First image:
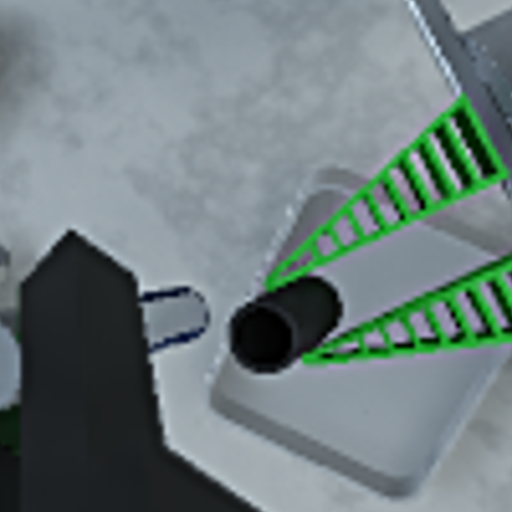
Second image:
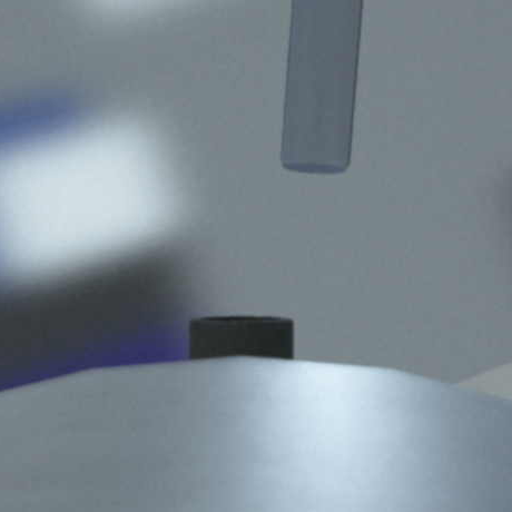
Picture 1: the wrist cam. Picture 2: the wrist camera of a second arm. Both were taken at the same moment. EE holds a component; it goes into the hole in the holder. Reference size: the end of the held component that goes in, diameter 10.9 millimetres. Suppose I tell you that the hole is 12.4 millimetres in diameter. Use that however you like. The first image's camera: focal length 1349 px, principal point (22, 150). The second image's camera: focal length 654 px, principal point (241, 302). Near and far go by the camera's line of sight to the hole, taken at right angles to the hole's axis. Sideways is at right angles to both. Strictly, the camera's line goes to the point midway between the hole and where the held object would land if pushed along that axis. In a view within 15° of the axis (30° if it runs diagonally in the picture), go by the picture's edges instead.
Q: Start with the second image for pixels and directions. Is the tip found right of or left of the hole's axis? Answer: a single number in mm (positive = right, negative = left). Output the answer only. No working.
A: 11

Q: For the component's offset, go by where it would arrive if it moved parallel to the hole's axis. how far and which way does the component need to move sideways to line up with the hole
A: 11 mm left

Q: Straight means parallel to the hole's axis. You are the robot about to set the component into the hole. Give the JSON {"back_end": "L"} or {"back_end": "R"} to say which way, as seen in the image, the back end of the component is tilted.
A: {"back_end": "R"}

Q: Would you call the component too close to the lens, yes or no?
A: No
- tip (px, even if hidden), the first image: (184, 314)
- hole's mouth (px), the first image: (263, 337)
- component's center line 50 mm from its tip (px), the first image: (81, 338)
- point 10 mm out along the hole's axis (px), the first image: (250, 345)
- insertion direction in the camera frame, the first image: [0.42, -0.04, 0.91]
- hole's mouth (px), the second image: (241, 318)
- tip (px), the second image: (314, 168)
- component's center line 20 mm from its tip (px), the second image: (324, 39)
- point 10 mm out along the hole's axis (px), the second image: (241, 252)
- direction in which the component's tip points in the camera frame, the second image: [-0.07, 1.00, 0.05]
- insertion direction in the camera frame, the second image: [0.00, 1.00, 0.04]
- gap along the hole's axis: 23 mm
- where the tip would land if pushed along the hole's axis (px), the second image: (313, 316)
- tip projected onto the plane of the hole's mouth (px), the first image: (218, 297)
